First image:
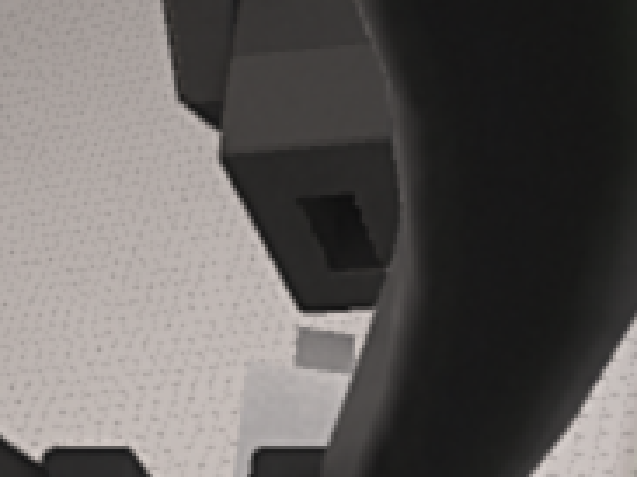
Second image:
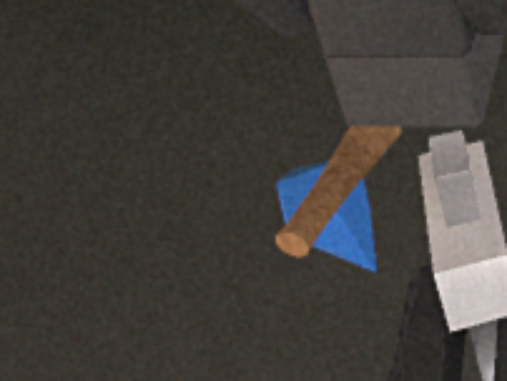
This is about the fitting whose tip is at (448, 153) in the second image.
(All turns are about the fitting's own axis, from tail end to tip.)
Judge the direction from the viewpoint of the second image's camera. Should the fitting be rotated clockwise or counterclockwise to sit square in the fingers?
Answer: Clockwise
